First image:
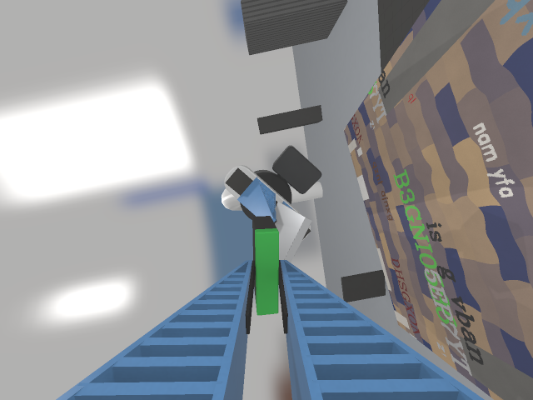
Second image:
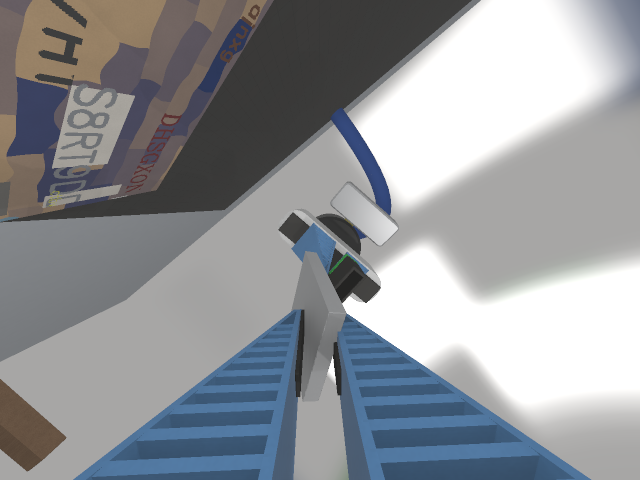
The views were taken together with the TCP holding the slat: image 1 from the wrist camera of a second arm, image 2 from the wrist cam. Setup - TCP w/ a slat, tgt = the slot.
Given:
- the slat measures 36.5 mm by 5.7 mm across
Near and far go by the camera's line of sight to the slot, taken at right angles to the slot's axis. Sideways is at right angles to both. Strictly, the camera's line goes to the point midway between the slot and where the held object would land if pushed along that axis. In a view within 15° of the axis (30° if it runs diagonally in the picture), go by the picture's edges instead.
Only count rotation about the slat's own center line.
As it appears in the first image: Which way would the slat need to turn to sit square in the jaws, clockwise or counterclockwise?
Clockwise
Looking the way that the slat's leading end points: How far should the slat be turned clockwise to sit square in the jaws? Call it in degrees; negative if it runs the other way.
-14.7
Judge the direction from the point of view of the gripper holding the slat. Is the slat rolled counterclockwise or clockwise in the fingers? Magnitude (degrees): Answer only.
Clockwise, 14.7°
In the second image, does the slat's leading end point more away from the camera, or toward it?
Away
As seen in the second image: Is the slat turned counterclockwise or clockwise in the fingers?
Clockwise
